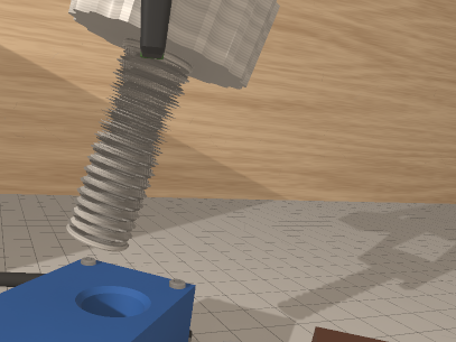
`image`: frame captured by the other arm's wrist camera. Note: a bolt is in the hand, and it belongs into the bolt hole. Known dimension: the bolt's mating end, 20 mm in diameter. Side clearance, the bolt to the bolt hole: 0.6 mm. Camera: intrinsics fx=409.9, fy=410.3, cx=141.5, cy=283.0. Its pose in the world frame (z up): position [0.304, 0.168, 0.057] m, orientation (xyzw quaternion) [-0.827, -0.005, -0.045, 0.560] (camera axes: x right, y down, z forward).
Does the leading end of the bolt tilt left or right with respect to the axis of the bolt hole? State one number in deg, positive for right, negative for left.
-16
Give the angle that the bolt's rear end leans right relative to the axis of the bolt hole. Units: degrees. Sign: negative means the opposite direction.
16
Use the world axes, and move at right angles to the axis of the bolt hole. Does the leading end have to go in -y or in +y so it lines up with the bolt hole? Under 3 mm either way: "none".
+y
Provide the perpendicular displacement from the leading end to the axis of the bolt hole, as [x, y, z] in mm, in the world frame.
[6.1, 4.3, 0.0]
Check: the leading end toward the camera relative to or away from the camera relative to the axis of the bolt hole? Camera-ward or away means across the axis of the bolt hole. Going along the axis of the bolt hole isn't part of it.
toward
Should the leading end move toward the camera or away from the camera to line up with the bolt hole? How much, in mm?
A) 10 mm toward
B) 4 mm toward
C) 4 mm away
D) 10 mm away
C
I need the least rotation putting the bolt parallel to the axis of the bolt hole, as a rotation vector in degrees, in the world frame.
[-1, -16, 0]
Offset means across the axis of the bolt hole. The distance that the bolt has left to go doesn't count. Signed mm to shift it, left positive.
-6 mm
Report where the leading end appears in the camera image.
(96, 238)
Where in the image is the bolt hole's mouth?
(113, 300)
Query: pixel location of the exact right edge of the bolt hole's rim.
(144, 301)
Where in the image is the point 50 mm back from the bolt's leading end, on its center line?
(156, 63)
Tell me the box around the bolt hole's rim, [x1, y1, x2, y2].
[81, 288, 144, 314]
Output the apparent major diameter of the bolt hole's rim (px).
64 px
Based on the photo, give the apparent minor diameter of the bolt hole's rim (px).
26 px
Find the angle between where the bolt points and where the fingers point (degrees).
16°
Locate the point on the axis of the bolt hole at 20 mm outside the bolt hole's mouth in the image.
(116, 242)
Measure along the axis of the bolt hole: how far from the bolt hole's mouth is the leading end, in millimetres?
22 mm
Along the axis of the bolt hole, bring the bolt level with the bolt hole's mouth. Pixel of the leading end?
(94, 304)
